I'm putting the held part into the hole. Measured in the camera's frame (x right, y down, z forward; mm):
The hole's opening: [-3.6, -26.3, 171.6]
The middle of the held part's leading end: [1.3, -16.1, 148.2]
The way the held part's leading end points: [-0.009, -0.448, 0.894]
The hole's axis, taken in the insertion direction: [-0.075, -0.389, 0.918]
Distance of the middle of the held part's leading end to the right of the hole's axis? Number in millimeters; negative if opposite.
+3.1
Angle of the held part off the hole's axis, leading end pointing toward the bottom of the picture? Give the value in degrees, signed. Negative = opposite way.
-4
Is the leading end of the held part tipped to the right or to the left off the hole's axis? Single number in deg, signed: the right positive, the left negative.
+4
